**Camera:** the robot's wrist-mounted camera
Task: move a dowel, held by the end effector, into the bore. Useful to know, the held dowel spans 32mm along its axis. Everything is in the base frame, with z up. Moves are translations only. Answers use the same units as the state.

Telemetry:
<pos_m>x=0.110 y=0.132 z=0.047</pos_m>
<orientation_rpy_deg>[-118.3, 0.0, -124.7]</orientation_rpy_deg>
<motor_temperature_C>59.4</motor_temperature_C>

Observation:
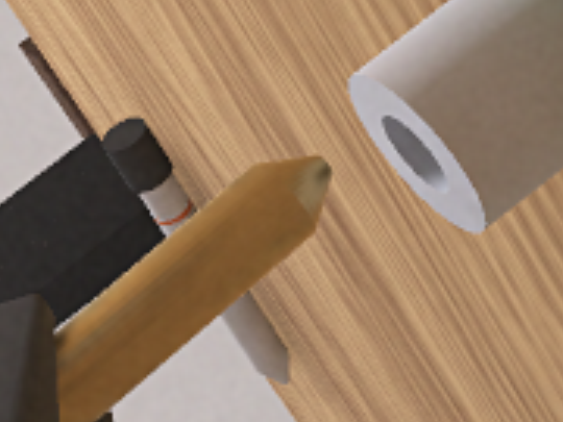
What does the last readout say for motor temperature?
59.4 C
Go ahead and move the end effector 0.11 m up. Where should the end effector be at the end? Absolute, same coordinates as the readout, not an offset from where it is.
x=0.110 y=0.132 z=0.157
